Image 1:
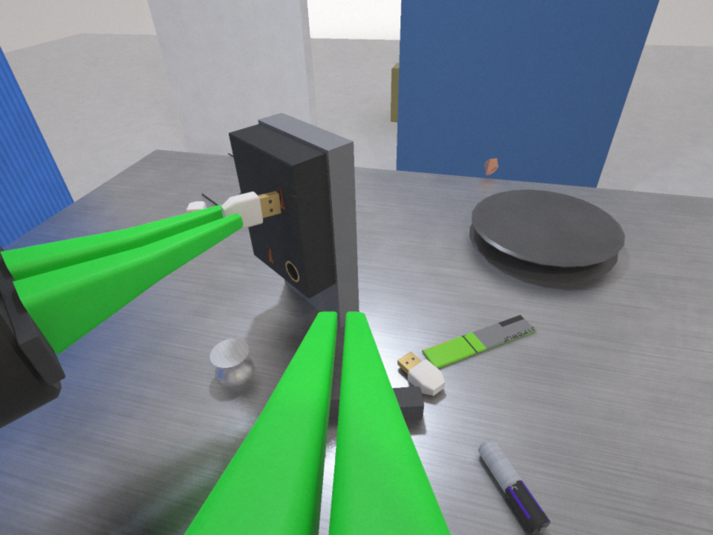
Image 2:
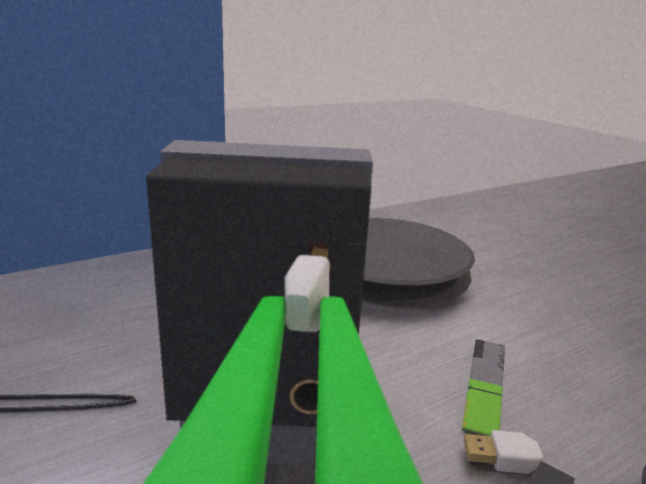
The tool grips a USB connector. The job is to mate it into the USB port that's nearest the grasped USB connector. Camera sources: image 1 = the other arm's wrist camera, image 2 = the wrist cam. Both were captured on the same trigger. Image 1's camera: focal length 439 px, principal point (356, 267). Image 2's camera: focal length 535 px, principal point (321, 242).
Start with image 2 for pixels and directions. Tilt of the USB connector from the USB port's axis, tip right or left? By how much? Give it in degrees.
10 degrees right
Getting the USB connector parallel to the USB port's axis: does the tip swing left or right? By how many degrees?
10 degrees left
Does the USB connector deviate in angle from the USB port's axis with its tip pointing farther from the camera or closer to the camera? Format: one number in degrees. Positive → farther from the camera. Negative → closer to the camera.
3
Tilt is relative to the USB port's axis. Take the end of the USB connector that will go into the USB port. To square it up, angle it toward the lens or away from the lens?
Toward the lens
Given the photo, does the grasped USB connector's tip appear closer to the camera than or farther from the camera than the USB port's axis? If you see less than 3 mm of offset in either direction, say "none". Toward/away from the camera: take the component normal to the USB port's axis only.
none
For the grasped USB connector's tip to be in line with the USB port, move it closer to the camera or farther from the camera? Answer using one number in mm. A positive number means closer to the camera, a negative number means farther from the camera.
0
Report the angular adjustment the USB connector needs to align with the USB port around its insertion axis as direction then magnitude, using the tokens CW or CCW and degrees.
CW 3
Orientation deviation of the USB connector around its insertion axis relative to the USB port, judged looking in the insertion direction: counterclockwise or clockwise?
counterclockwise
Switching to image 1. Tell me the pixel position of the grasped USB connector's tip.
(278, 202)
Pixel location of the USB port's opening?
(281, 199)
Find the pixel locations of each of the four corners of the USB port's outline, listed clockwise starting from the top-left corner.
(277, 187), (282, 190), (285, 210), (280, 207)
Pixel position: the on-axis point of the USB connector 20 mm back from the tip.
(244, 210)
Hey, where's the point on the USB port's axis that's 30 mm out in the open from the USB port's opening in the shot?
(234, 218)
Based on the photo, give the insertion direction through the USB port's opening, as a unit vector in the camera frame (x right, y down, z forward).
[0.74, -0.42, 0.52]
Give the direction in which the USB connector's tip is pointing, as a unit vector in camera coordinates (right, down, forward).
[0.85, -0.30, 0.43]
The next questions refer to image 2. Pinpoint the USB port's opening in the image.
(317, 261)
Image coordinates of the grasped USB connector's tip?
(320, 266)
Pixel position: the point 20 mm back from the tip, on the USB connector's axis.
(307, 294)
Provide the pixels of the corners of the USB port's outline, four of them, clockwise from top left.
(310, 242), (326, 243), (324, 279), (308, 279)
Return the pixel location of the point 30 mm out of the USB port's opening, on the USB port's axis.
(315, 310)
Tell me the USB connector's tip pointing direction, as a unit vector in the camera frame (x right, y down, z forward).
[0.18, -0.33, 0.93]
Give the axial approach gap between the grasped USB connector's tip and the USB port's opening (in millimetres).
3
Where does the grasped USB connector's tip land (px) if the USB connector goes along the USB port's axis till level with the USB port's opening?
(320, 262)
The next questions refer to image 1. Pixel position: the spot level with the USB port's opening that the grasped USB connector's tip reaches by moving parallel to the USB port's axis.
(282, 200)
